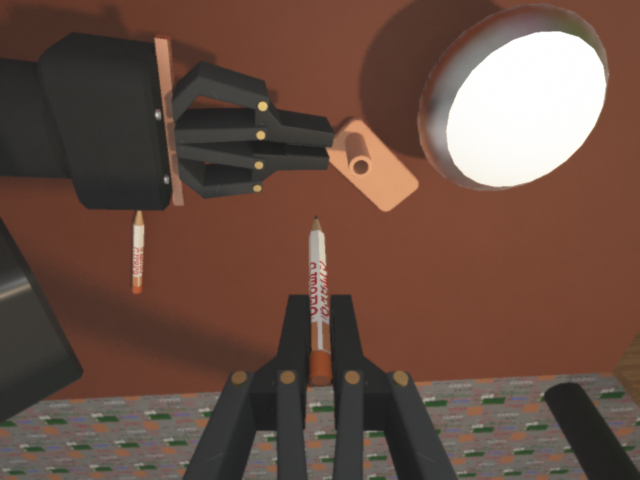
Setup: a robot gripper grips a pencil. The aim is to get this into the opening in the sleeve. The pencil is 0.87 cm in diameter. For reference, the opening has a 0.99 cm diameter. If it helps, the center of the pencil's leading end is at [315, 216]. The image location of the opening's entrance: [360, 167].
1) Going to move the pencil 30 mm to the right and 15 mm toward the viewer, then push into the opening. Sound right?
Not yet. Tilt the pencil's tail end 4.7° toward the viewer, pivoting on its leading end. Then make that move, and guide it straight in.
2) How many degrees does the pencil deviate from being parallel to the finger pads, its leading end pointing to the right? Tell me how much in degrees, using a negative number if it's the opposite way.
-1.5
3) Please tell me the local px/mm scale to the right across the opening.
1.6
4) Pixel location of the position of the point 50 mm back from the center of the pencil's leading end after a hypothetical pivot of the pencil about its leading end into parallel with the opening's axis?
[314, 269]
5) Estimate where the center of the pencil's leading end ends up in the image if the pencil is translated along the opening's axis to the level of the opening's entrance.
[316, 194]
